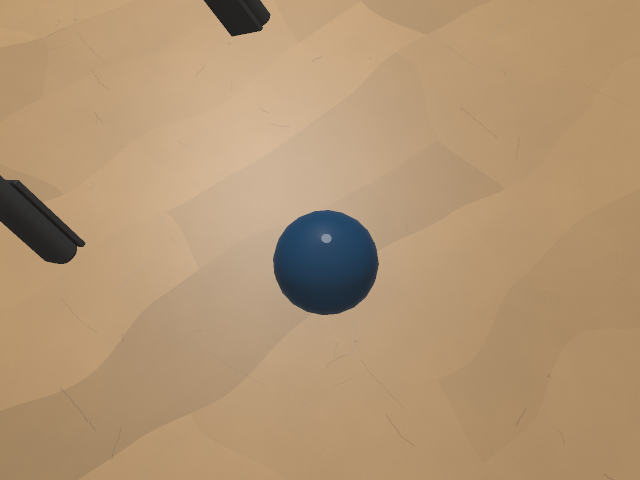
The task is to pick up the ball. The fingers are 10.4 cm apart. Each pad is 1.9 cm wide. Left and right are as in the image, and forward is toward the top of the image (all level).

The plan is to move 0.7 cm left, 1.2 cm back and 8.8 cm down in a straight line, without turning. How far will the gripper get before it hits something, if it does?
About 7.7 cm
